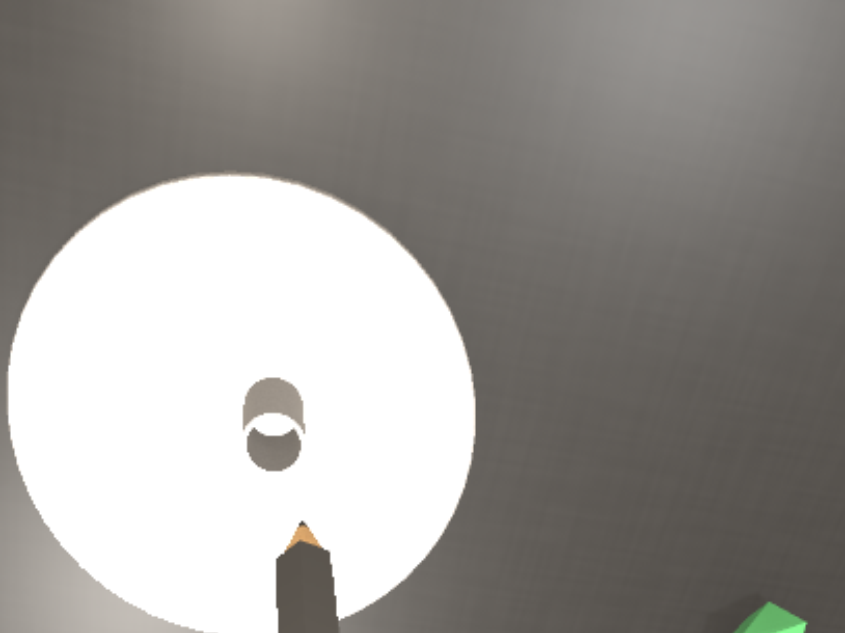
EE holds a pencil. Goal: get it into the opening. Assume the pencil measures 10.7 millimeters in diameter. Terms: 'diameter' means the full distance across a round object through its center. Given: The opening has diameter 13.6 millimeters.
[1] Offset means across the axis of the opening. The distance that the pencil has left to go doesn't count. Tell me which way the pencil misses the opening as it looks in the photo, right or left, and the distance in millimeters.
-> Right, 6 millimeters

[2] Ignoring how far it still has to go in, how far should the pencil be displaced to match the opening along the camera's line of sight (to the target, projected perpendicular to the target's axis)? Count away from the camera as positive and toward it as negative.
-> +15 mm
